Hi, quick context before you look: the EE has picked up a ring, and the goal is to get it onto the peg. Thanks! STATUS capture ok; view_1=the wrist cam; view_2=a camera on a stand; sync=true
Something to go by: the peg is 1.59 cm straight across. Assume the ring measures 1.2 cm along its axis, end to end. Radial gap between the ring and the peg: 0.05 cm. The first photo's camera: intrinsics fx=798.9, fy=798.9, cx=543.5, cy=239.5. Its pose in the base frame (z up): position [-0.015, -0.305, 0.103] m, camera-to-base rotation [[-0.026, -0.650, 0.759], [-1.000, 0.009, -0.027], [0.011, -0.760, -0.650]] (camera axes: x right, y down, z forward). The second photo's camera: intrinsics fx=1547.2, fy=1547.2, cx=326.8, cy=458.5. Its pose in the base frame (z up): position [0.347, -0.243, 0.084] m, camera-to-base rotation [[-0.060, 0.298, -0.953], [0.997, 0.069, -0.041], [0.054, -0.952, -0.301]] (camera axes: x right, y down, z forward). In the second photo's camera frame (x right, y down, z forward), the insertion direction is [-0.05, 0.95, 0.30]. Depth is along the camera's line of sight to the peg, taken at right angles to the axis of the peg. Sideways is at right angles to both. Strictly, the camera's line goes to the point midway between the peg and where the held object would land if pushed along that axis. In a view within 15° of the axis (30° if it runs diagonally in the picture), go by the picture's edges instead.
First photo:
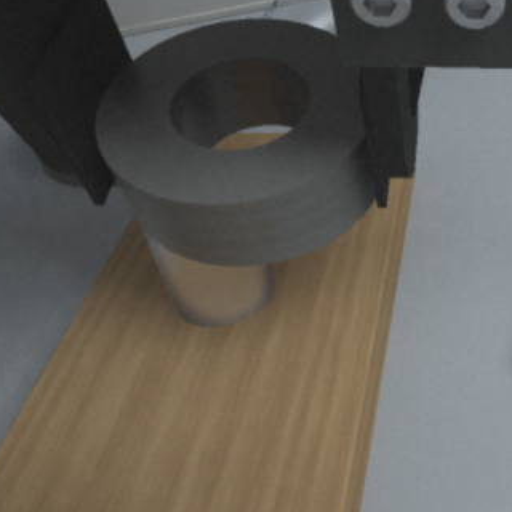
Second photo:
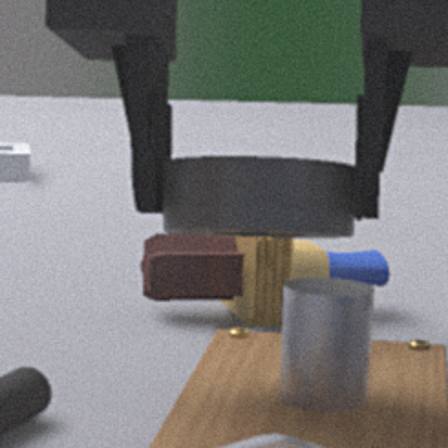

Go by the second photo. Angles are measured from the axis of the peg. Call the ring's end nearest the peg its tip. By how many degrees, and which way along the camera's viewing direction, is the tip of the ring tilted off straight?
12° toward the camera
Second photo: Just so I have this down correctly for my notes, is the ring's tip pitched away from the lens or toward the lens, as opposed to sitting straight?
Toward
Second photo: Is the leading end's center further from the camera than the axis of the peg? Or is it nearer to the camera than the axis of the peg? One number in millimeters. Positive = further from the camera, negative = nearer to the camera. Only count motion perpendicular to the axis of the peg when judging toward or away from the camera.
5.7
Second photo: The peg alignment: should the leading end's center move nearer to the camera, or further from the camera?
Nearer
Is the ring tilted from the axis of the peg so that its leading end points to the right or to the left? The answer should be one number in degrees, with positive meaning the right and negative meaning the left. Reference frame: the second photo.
1
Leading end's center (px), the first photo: (262, 168)
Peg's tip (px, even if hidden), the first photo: (191, 192)
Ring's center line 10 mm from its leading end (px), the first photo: (244, 114)
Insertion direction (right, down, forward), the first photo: [-0.01, 0.76, 0.65]
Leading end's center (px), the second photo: (258, 234)
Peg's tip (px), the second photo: (329, 286)
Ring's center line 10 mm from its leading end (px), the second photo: (259, 176)
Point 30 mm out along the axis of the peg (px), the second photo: (338, 111)
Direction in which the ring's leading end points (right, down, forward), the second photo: [-0.03, 0.99, 0.10]
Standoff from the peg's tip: 7.6 mm
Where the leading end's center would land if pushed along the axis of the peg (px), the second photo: (256, 276)
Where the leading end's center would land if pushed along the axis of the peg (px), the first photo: (273, 211)
